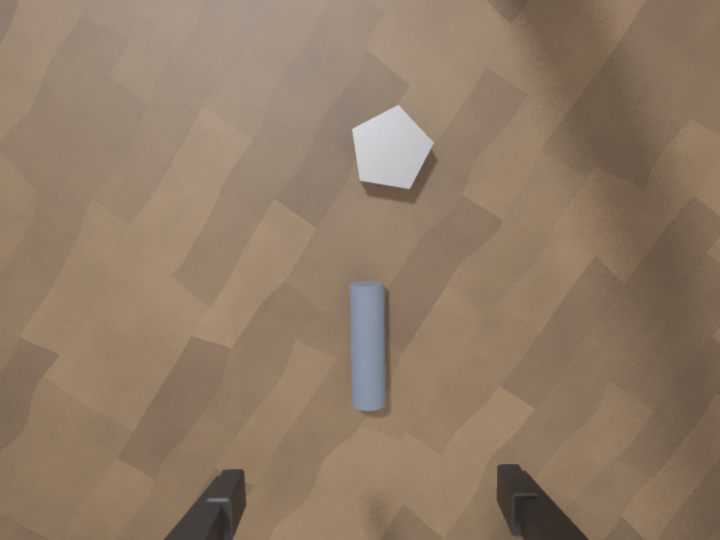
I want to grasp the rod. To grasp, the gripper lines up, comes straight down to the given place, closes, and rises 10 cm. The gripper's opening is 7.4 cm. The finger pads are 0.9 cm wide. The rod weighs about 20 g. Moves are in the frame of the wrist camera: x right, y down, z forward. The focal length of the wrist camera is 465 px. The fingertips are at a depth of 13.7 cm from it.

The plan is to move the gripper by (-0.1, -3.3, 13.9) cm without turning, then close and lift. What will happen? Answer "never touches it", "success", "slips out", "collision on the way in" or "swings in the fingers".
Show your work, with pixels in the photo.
Open fingertips: (301, 323) and (425, 320)
Their height above the table: 0.4 cm
Way in: clear.
The fingers overlap it by 1.6 cm from their tips.
Width at the pads: 1.9 cm
Once gripped, the pads press on it head-on.
Weight: about 20 g
Center of mass: (367, 344), 1.2 cm horizontally from the middle of where it's gripped
The pads can hold that.
Answer: success

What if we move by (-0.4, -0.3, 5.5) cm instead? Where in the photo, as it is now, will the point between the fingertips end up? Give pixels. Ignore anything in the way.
(358, 415)

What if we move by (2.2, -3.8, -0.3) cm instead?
(445, 357)

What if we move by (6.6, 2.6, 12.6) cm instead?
(481, 427)

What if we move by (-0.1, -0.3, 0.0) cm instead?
(367, 475)

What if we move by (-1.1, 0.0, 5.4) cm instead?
(340, 424)

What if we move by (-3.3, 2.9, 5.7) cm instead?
(287, 491)

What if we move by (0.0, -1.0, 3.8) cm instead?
(368, 413)

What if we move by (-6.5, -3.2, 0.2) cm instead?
(154, 374)
